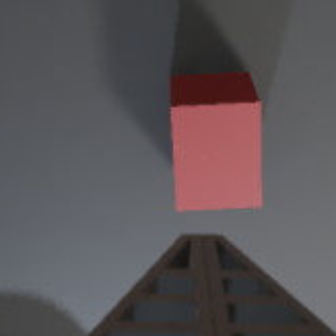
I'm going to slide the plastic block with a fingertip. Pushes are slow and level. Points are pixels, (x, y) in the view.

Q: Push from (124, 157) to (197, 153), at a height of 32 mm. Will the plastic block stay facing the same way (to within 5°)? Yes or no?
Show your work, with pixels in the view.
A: In the view, it goes mostly right.
The center of mass is at (214, 139). Projected to the push's height, it's at (216, 152).
The push's line passes through the center of mass.
Pushing right, through the center of mass, slides it with almost no turn.
Answer: Yes
